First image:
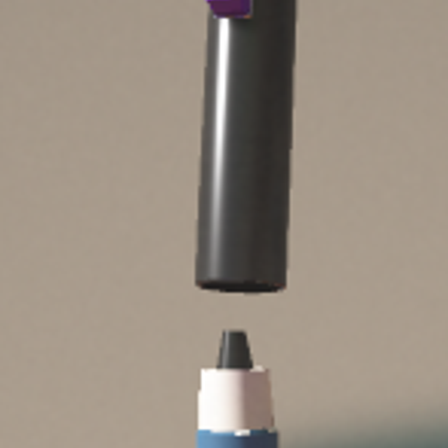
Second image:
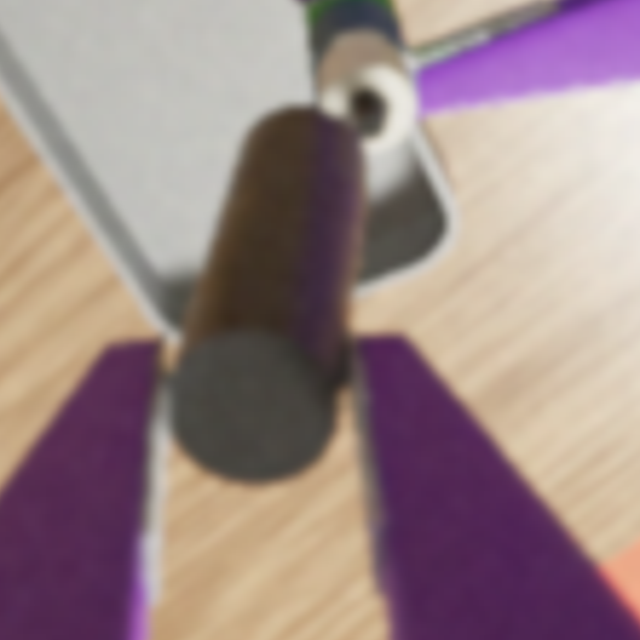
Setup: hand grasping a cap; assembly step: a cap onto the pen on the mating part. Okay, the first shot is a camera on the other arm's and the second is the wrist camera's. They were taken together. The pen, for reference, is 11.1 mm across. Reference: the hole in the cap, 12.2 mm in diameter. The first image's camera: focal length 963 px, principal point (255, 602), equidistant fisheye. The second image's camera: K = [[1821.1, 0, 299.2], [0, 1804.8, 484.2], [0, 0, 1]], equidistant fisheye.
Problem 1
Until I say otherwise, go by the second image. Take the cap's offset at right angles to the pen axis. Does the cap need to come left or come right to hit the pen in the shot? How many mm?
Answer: Right, 7.8 mm
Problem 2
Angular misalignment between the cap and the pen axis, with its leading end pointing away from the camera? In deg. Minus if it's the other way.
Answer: +3
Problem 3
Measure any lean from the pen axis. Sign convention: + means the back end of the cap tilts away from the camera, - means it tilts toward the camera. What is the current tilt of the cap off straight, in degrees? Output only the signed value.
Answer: -3
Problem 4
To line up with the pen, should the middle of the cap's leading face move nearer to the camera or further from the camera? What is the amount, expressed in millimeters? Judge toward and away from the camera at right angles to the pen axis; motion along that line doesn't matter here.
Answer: nearer, 0.3 mm
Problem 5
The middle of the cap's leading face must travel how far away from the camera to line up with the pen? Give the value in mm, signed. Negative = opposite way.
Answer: -0.3
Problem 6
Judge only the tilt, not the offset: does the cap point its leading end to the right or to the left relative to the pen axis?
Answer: right
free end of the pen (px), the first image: (234, 331)
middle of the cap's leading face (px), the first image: (240, 287)
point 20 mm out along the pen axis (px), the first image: (230, 196)
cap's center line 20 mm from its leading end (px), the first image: (245, 163)
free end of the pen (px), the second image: (372, 128)
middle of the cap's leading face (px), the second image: (302, 164)
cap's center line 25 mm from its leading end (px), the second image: (282, 261)
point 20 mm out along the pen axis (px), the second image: (386, 204)
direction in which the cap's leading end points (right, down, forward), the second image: [0.08, -0.52, 0.85]
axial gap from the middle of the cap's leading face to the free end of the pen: 6.8 mm
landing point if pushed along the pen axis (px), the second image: (300, 140)
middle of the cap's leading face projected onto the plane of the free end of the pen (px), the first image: (241, 330)
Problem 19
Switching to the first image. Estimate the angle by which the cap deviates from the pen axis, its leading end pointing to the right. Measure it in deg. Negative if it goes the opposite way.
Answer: -4
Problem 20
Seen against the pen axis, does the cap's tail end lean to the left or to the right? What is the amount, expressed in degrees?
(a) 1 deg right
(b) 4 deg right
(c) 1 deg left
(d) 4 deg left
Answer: b
